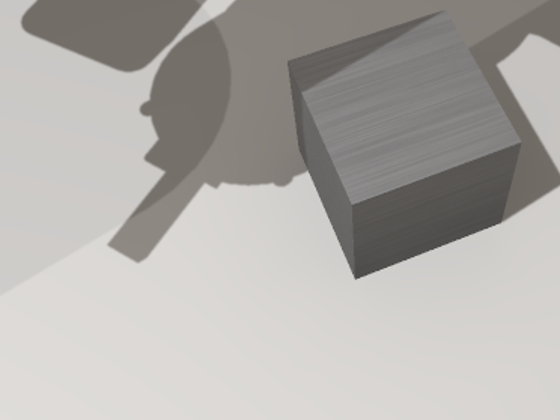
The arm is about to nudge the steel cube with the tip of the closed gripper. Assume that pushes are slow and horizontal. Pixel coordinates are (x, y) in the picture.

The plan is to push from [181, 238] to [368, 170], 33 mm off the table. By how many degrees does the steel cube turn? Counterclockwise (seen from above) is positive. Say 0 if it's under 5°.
17
